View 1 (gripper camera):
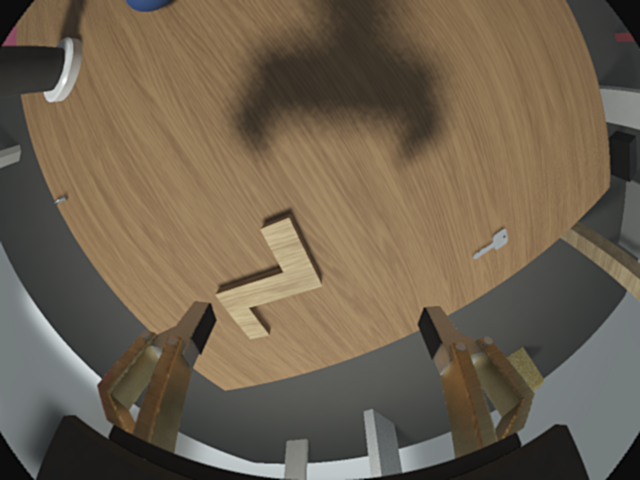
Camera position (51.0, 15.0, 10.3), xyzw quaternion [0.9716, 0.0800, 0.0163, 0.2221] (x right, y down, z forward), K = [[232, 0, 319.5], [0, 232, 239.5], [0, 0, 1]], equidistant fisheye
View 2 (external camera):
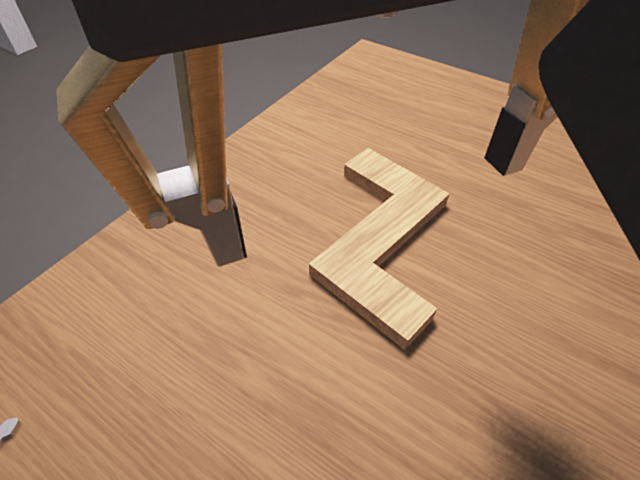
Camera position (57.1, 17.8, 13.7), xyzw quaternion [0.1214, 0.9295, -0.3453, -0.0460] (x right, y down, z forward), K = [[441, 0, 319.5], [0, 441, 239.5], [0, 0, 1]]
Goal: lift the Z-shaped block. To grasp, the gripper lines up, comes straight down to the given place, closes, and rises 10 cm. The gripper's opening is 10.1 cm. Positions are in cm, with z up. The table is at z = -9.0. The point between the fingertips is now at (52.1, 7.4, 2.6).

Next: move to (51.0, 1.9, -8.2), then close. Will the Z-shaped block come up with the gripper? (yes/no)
yes

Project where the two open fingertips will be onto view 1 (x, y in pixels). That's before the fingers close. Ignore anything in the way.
(248, 274) and (349, 277)

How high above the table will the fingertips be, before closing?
0.8 cm

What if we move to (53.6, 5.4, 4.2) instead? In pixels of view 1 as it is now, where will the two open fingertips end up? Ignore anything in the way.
(236, 365) and (436, 363)

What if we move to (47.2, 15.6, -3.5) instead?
(184, 127) and (344, 117)

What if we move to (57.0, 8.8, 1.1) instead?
(317, 287) and (486, 282)

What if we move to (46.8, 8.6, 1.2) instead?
(141, 257) and (315, 266)

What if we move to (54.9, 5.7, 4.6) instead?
(262, 375) and (460, 364)

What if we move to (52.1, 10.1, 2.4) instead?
(210, 263) and (440, 267)

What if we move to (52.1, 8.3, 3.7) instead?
(203, 312) and (435, 316)

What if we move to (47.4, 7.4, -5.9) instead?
(201, 229) and (323, 231)
